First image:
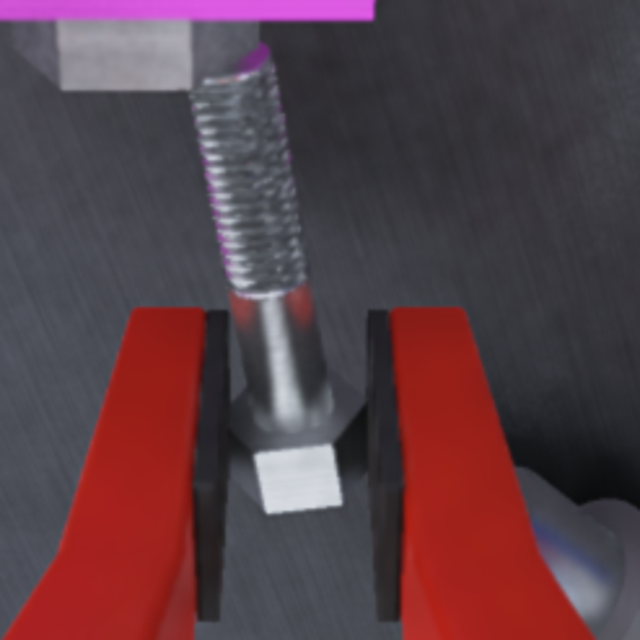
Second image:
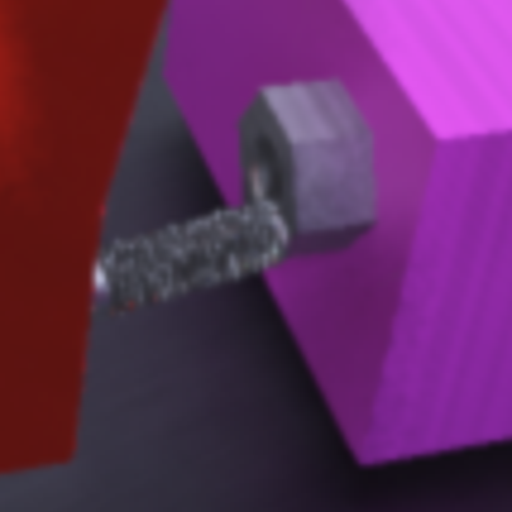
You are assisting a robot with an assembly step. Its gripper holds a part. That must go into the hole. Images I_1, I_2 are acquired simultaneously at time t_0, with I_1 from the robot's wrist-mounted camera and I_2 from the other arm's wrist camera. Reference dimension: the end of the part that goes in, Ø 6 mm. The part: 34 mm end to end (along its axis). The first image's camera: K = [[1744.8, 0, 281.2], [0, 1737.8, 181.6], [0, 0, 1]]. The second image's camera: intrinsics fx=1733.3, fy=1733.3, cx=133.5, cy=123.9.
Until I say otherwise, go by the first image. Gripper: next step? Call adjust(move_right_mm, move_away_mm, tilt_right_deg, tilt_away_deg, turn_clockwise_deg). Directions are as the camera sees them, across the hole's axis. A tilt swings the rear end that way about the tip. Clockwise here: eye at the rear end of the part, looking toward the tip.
adjust(-5.7, -1.1, -9, -3, 0)
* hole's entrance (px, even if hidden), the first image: [136, 47]
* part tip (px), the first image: [227, 57]
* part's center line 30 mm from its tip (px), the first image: [296, 428]
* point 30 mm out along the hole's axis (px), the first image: [154, 443]
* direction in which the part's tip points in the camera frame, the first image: [-0.15, -0.86, -0.49]
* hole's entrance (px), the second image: [266, 175]
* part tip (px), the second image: [272, 231]
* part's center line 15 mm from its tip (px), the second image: [113, 280]
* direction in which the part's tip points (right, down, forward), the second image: [0.91, -0.25, 0.34]
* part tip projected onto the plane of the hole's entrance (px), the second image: [286, 229]
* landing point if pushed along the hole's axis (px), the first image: [226, 38]
